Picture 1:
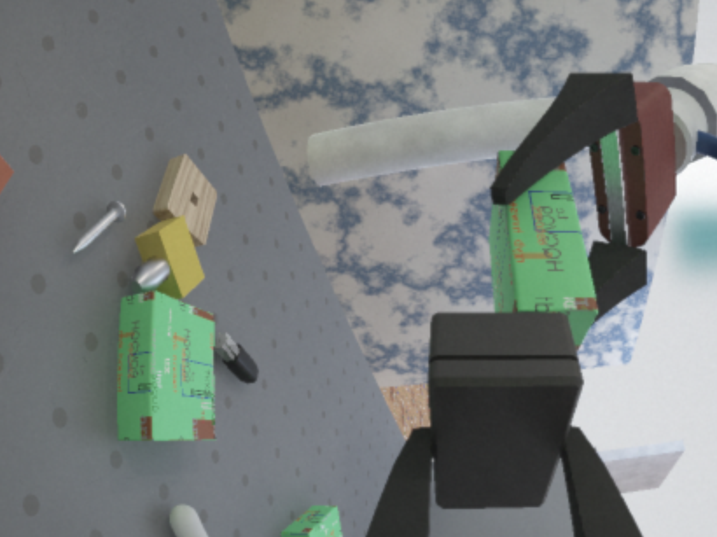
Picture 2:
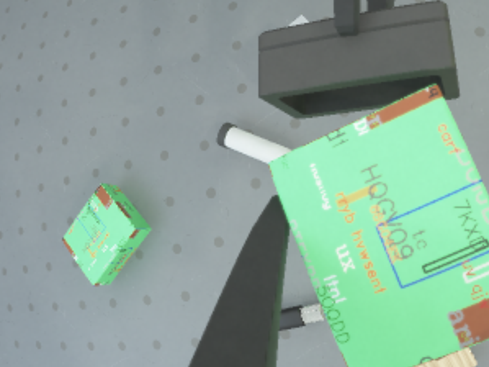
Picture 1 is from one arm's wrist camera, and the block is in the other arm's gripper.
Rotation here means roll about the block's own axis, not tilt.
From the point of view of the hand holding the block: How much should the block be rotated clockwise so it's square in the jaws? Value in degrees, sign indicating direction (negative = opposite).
16

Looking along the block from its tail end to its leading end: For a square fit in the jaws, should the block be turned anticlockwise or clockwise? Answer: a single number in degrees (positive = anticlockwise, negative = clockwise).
-16

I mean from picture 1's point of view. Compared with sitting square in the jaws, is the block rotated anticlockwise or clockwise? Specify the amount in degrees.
Clockwise, 16°
